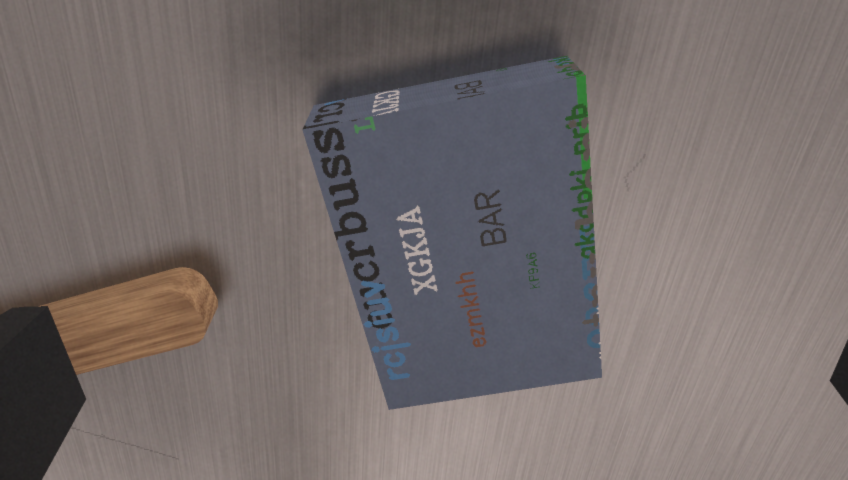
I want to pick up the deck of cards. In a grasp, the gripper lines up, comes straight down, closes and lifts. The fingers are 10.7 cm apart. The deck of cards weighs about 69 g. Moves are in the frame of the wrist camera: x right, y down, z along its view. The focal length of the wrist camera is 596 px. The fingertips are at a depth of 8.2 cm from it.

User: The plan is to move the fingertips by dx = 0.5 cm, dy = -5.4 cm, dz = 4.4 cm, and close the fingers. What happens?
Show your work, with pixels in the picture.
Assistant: Open fingertips: [218, 59] and [726, 48]
Their height above the table: 1.1 cm
Way in: clear.
The fingers overlap it by 0.6 cm from their tips.
They meet a corner or a slope.
That's too steep for friction to hold.
Answer: It slips out as the fingers close.

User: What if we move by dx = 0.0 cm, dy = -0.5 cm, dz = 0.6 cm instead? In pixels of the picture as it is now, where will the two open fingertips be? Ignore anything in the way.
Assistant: [94, 311] and [818, 294]

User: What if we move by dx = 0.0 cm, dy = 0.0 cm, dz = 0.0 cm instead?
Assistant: [66, 354] and [847, 336]

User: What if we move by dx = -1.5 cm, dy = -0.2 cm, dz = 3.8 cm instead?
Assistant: [108, 306] and [640, 293]

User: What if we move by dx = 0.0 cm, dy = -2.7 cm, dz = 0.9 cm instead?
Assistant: [102, 167] and [808, 151]

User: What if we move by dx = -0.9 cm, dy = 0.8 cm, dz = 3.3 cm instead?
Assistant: [123, 362] and [681, 348]
